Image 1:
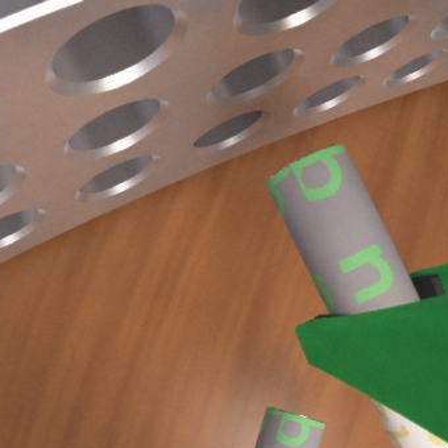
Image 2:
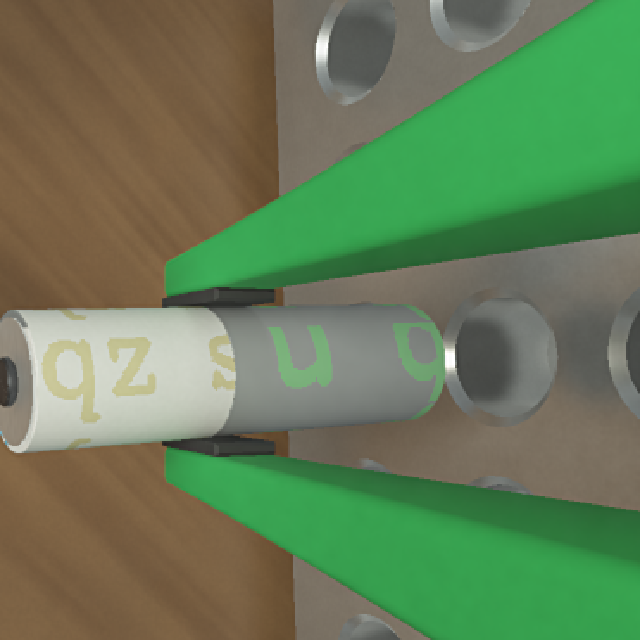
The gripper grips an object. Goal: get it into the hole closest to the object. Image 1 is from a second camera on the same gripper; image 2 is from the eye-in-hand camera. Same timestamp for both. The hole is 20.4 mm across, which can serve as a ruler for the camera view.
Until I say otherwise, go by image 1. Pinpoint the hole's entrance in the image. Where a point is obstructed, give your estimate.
[256, 79]
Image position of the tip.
[304, 164]
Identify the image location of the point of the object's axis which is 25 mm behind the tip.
[358, 272]
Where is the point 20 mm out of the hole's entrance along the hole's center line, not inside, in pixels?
[296, 158]
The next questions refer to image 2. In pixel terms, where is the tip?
[402, 362]
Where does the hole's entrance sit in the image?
[495, 357]
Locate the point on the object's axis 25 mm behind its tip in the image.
[271, 368]
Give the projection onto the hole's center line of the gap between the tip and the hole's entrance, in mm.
22.2
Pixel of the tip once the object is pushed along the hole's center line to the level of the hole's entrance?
[504, 357]
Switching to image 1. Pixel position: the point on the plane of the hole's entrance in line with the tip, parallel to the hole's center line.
[258, 75]
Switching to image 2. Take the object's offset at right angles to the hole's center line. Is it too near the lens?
Yes
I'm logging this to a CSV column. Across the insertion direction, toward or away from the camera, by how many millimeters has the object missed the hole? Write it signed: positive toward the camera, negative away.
1.9
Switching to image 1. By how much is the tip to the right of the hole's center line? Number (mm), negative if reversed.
0.8
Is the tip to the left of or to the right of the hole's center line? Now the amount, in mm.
0.8 mm right
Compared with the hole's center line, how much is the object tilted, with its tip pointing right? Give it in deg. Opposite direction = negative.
0
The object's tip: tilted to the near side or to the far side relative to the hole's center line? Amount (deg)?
0 deg
